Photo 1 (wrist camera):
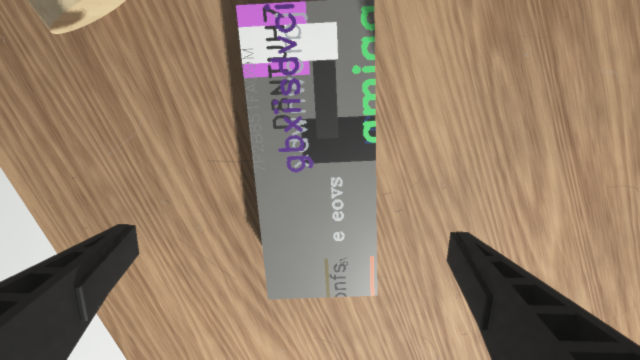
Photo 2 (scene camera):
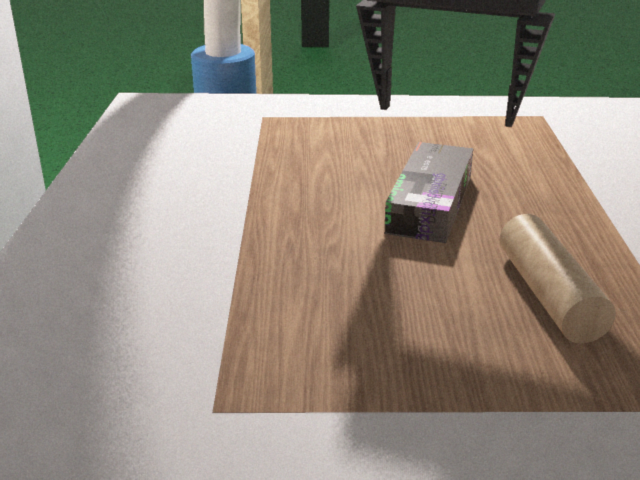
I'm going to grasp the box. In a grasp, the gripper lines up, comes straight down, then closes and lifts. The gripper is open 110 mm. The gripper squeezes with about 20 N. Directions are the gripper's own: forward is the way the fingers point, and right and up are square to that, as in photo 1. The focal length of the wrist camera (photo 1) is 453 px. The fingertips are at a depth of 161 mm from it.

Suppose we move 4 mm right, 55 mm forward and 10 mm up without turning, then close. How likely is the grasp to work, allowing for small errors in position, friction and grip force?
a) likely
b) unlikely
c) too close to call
c

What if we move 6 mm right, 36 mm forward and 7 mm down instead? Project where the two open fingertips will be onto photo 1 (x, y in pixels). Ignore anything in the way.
(185, 215) and (438, 221)

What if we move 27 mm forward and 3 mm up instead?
(163, 201) and (432, 207)

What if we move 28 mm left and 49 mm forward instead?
(118, 187) and (359, 192)

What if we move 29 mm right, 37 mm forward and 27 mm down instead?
(241, 256) and (484, 261)
